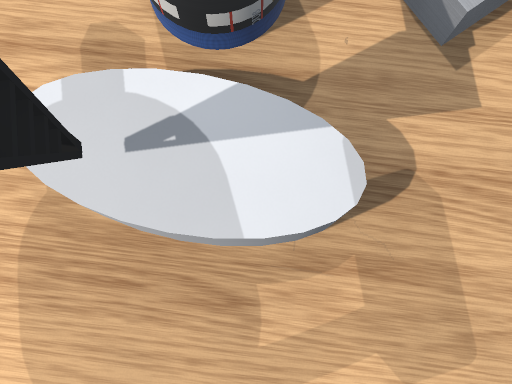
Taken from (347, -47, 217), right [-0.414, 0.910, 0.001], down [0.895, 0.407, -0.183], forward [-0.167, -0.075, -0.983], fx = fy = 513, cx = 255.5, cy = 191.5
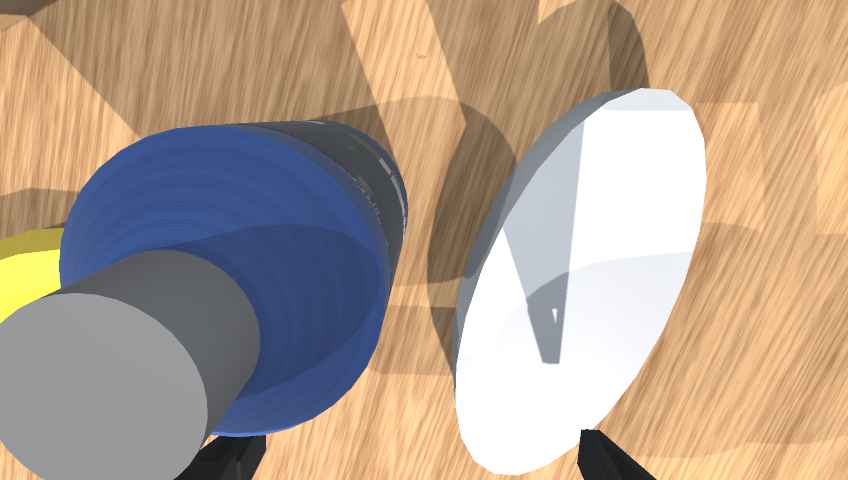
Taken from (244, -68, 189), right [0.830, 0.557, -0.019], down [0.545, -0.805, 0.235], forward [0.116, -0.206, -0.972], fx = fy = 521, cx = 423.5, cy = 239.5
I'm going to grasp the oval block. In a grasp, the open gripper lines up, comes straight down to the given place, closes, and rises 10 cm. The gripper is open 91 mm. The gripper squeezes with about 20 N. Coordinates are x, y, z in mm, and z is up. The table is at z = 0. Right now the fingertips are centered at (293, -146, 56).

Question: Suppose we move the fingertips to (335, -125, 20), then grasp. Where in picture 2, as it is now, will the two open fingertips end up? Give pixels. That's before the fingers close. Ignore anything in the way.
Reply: (427, 388) and (681, 399)

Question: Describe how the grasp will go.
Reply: It's held firmly, and lifts cleanly.

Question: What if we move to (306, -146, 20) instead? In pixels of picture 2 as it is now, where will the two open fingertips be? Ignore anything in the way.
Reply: (327, 391) and (580, 402)

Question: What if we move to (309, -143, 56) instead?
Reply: (318, 452) and (629, 466)
